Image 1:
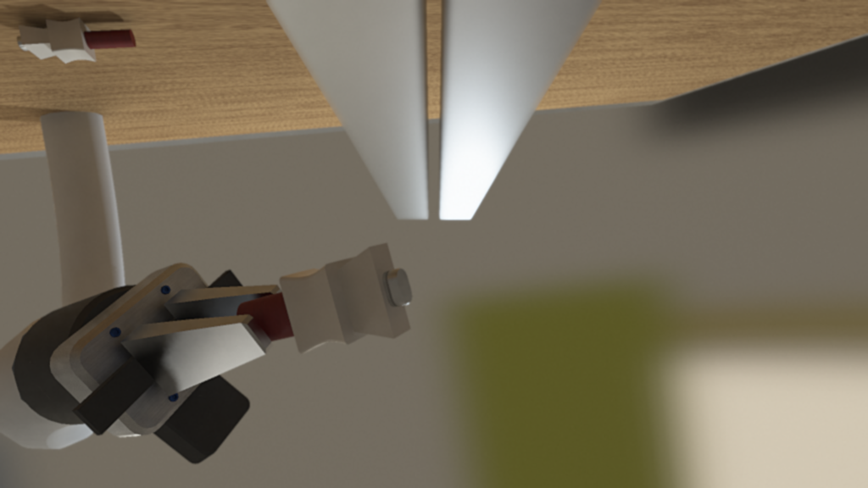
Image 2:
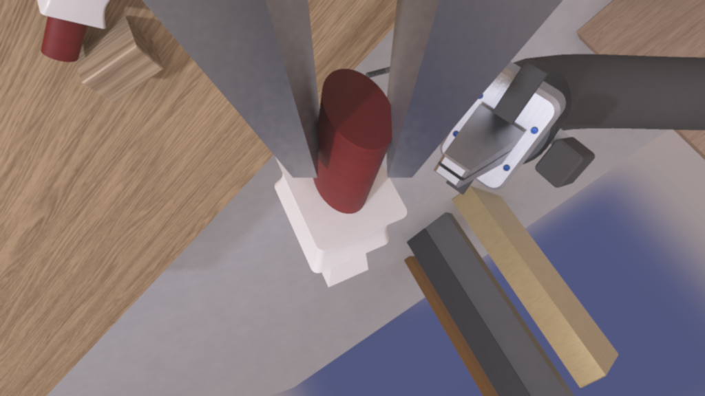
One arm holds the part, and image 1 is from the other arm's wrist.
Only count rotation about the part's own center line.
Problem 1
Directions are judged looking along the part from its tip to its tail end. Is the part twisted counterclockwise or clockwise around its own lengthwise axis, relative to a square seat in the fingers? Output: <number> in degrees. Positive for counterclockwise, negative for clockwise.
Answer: -26
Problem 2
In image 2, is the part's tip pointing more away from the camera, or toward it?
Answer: away
